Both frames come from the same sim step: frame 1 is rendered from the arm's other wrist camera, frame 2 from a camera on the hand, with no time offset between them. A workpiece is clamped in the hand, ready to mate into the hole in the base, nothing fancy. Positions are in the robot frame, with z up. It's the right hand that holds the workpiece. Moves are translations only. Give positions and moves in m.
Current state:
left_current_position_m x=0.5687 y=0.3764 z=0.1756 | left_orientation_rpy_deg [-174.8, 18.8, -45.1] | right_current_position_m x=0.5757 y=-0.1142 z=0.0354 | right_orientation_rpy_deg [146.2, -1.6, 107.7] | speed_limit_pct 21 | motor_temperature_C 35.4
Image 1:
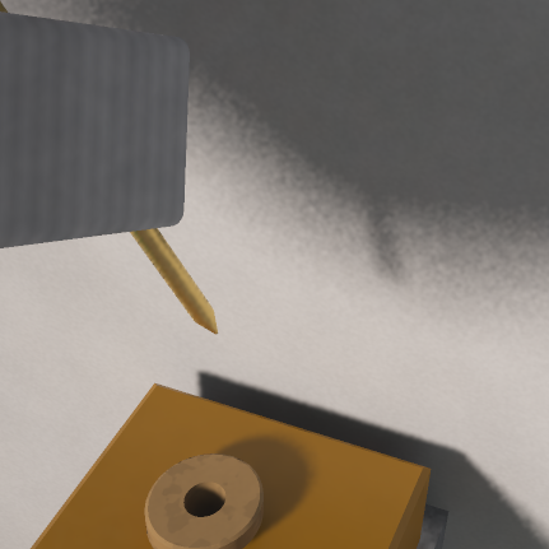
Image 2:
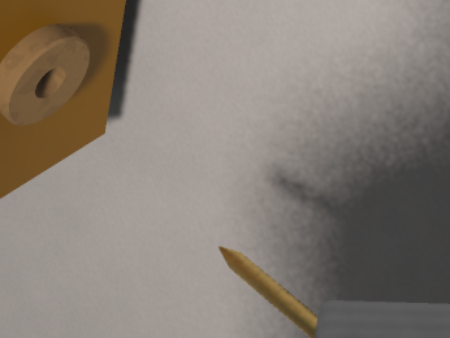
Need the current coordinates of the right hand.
x=0.5757 y=-0.1142 z=0.0354
